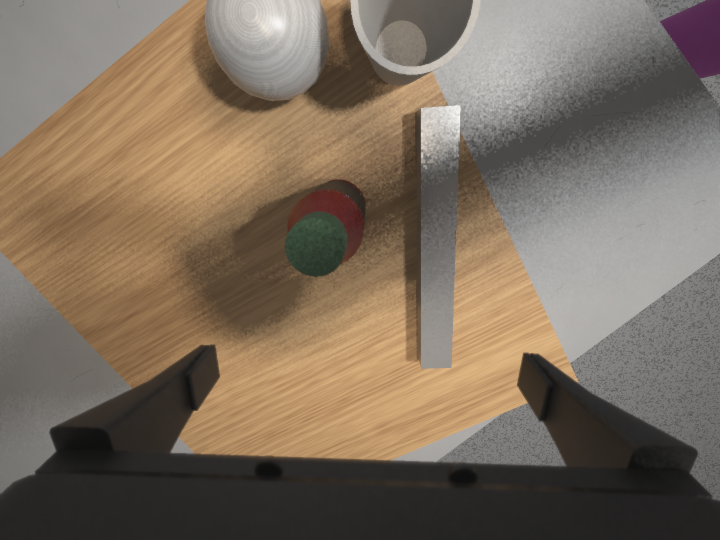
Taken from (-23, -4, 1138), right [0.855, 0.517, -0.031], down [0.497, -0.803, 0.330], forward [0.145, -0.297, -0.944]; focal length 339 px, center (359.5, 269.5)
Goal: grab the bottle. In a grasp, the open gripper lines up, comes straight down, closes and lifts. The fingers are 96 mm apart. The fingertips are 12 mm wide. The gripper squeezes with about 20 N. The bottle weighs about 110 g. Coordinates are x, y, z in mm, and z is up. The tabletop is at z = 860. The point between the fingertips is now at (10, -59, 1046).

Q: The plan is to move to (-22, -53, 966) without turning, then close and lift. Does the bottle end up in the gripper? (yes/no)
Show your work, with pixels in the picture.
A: Open fingertips: (230, 236) and (414, 239)
Their height above the table: 106 mm
Way in: clear.
The fingers overlap it by 20 mm from their tips.
Width at the pads: 27 mm
Once gripped, the pads press on it head-on.
Weight: about 110 g
Center of mass: (331, 219), 0 mm horizontally from the middle of where it's gripped
The pads can hold that.
Answer: yes
